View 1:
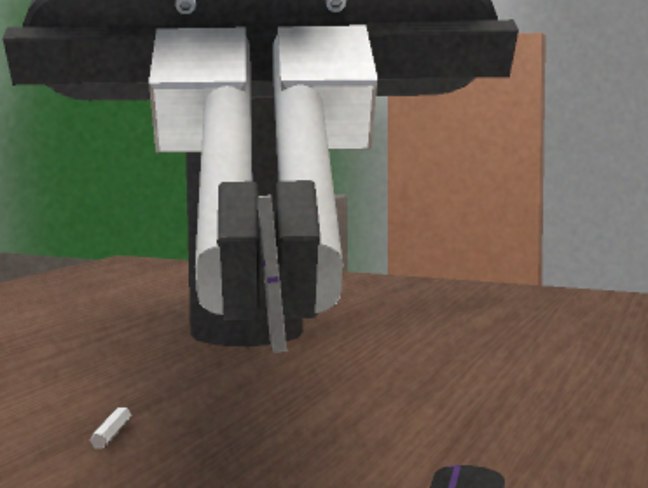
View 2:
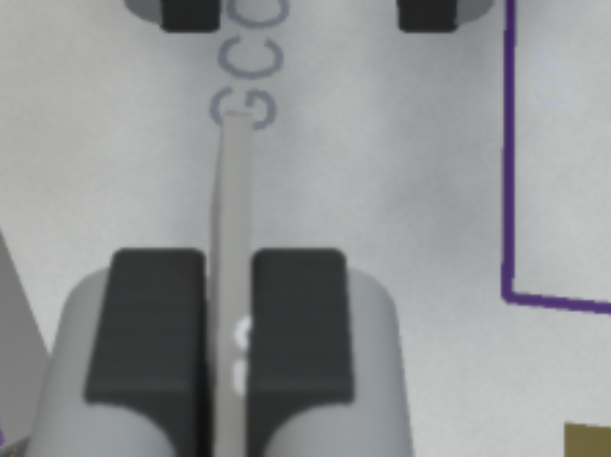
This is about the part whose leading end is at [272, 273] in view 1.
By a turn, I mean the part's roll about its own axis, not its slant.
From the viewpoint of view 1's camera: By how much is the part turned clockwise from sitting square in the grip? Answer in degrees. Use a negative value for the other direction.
-5
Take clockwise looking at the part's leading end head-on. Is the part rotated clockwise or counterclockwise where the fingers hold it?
counterclockwise
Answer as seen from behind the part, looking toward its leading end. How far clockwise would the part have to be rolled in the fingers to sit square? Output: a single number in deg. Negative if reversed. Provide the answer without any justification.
-5
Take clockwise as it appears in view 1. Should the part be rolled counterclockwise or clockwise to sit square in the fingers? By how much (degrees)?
5° clockwise
